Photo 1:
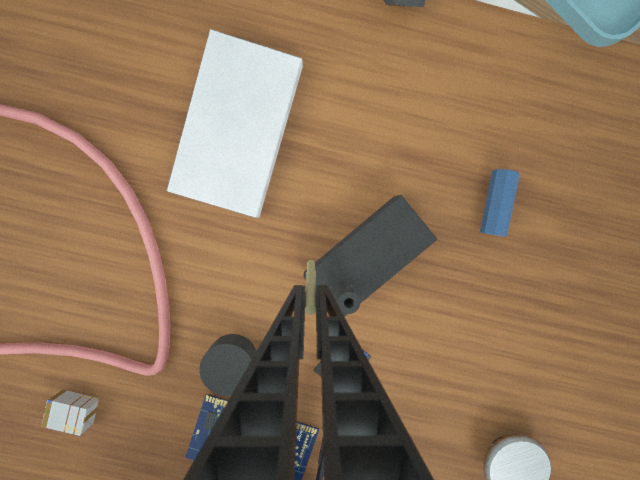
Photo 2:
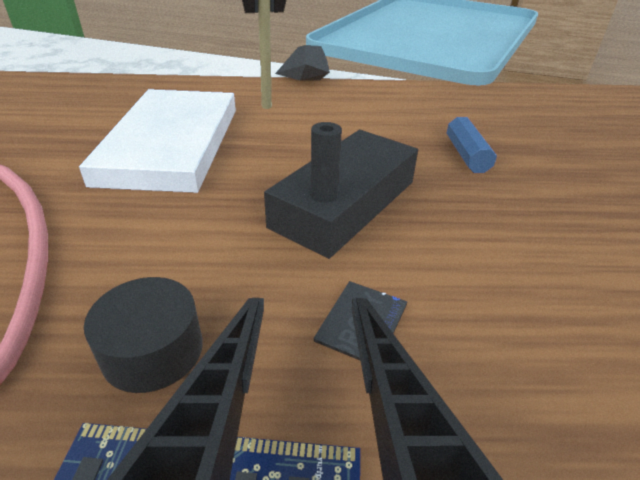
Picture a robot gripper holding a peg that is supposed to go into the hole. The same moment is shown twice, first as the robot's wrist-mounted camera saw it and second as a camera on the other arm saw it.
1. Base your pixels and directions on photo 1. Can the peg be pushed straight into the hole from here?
Not yet. Swing the peg's tail end 10 deg up in the image, pivoting on its leading end. Move the peg 19.7 mm right and 21.1 mm down in the image. Then guide it straight in.
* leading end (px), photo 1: [311, 263]
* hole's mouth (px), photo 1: [349, 303]
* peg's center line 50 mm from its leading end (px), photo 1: [310, 305]
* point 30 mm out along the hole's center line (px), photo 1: [356, 320]
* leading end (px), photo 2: [266, 106]
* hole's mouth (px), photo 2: [326, 128]
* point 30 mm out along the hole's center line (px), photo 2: [329, 46]
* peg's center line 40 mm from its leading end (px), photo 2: [263, 3]
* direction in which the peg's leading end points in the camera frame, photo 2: [-0.06, 0.65, 0.76]
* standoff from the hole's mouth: 1.6 mm
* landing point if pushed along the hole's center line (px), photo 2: [266, 110]
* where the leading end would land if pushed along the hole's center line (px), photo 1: [311, 263]
